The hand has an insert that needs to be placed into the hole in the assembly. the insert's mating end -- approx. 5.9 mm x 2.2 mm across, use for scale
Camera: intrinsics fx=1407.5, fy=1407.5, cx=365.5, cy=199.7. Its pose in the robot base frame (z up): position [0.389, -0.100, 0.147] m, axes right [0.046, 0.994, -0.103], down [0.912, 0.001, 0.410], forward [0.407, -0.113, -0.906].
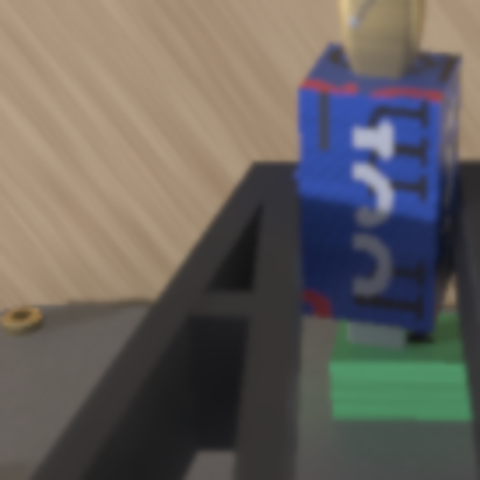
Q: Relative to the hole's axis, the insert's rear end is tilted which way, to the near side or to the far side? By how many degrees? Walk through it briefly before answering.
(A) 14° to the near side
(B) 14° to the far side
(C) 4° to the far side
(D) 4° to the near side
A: If it were straight, the insert would be seen about 60° from end-on
It's seen about 56° from end-on
Its rear end leans 60 - 56 = 4° to the near side, so its tip points to the far side
=> D
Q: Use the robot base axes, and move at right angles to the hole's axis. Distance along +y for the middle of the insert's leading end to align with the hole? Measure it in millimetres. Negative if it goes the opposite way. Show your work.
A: Move right ≈ 2.5 mm, along [0.00, 0.99, -0.11]
Move to the far side ≈ 1.2 mm, along [0.00, -0.11, -0.99]
y: 2.5 × 0.99 + 1.2 × -0.11 = 2.3 mm
=> 2.3
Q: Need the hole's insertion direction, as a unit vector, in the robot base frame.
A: [1.00, 0.00, 0.00]
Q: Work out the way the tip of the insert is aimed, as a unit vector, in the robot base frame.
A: [1.00, -0.06, -0.06]
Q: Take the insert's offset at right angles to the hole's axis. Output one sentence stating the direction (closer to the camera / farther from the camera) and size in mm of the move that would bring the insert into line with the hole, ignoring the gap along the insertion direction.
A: Move it 1.2 mm farther from the camera.
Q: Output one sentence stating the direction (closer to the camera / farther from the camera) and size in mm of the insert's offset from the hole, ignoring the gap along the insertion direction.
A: The insert is 1.2 mm closer to the camera.
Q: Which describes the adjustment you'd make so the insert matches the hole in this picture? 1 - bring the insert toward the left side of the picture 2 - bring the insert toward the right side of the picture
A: 2
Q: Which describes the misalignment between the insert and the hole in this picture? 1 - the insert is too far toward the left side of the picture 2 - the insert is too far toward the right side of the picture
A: 1
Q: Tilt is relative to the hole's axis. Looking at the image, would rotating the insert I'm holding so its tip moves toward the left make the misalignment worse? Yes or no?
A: Yes
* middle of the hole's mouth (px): [403, 336]
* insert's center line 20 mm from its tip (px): [381, 165]
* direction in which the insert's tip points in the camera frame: [0.00, 0.88, 0.47]
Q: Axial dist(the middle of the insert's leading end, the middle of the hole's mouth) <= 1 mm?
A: yes
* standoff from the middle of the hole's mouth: 0.4 mm
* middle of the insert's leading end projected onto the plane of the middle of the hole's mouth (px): [379, 343]
